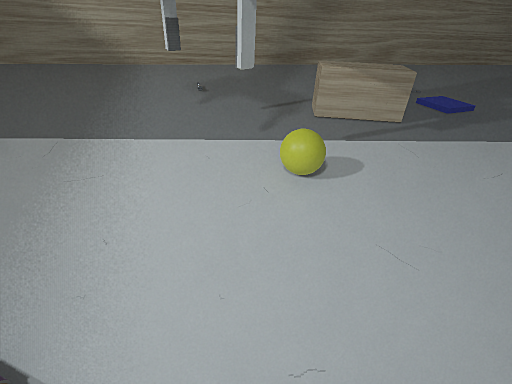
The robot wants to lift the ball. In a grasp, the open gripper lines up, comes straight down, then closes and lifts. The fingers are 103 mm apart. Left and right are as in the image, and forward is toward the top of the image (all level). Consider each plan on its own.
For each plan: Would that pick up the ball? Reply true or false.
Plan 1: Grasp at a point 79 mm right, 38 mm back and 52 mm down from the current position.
false
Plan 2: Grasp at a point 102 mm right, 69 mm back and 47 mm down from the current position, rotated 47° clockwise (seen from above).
false
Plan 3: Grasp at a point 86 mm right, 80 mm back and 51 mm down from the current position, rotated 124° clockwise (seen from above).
true
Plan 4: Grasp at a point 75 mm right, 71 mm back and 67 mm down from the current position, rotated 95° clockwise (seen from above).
true
